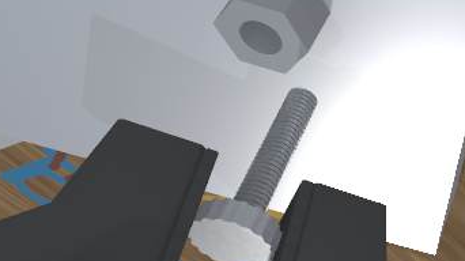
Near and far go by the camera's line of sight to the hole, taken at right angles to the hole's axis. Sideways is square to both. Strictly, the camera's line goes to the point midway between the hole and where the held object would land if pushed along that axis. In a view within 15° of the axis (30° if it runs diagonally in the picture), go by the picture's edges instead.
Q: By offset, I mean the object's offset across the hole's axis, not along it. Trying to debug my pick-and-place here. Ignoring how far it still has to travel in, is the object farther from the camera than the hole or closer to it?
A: Farther
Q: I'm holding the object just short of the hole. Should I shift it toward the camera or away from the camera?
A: I should shift it toward the camera.
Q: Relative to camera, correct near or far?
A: Near
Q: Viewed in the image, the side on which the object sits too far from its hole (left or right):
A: Right
